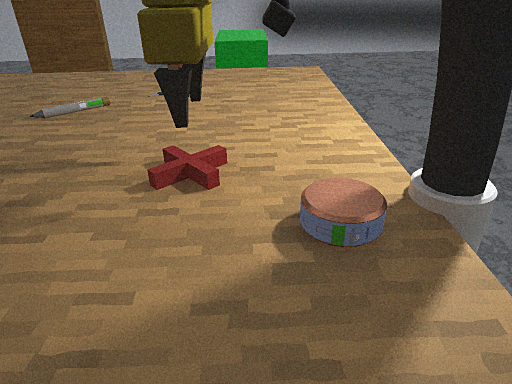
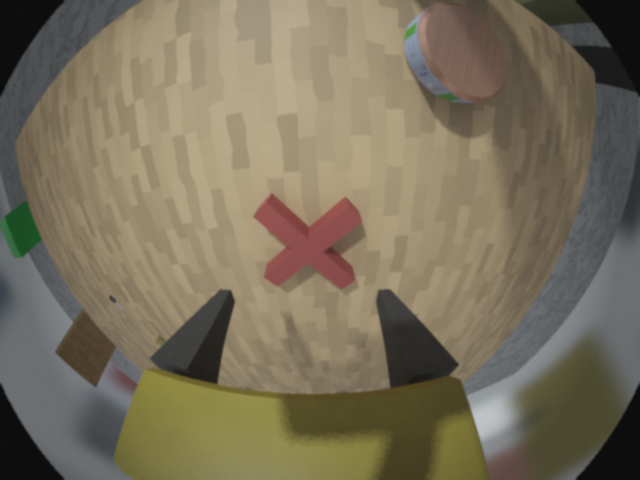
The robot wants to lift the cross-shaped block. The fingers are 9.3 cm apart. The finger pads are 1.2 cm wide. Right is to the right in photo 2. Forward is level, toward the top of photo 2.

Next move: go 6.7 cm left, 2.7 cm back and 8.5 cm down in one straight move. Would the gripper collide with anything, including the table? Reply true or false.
true
